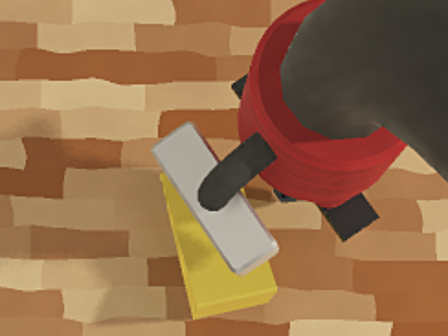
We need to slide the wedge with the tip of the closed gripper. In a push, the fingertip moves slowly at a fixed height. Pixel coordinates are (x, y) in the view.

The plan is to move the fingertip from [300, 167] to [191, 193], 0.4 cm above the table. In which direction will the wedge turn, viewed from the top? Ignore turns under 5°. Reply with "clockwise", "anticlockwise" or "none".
anticlockwise
